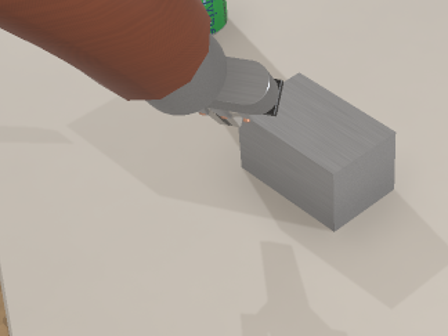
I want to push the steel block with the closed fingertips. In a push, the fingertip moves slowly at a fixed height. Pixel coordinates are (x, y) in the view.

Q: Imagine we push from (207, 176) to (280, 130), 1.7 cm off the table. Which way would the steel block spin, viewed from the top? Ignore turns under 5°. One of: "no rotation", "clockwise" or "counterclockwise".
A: clockwise
